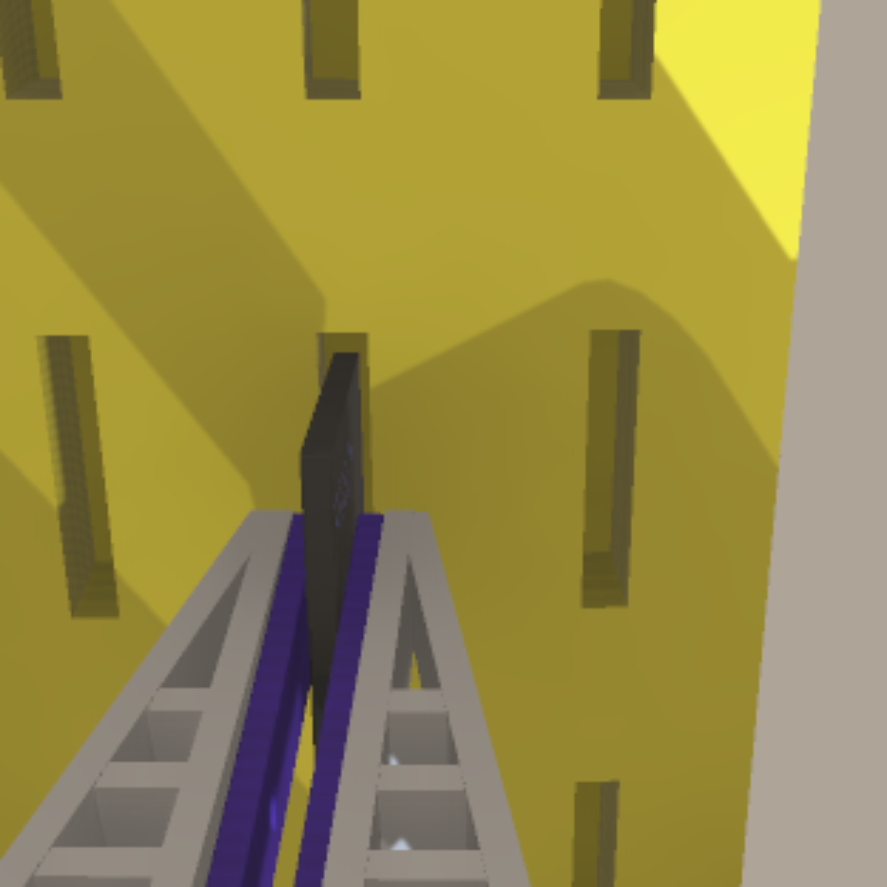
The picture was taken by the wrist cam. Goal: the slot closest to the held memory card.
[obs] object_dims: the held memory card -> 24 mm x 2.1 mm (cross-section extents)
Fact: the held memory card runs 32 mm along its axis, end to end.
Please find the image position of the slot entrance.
(347, 478)
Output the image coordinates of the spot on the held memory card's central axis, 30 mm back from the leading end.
(325, 617)
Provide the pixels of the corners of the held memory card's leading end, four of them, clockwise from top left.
(334, 351), (359, 351), (367, 618), (344, 618)
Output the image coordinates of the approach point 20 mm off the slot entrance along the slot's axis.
(340, 572)
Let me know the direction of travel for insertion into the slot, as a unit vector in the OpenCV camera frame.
[-0.07, -0.43, 0.90]
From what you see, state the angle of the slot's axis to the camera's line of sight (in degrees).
21 deg
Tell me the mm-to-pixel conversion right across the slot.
11.4
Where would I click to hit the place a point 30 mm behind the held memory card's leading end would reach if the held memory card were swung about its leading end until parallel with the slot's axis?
(340, 648)
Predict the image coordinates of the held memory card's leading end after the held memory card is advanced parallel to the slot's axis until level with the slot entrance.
(352, 477)
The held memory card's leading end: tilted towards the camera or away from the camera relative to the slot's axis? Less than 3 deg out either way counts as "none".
away
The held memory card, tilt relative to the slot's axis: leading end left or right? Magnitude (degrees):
right, 2 deg
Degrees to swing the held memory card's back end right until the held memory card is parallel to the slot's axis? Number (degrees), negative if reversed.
2
